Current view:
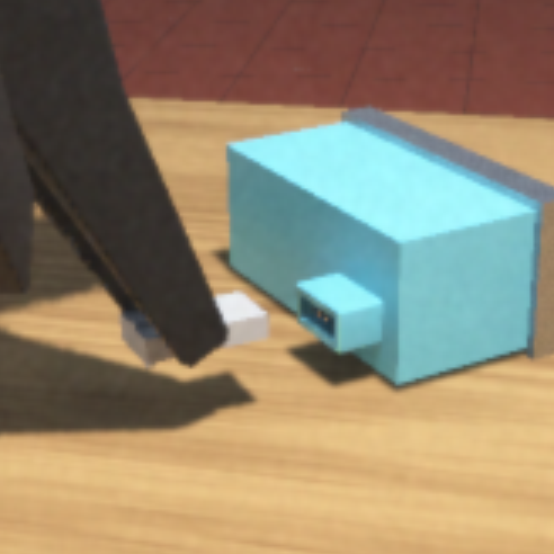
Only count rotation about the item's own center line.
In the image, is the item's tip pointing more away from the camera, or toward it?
away
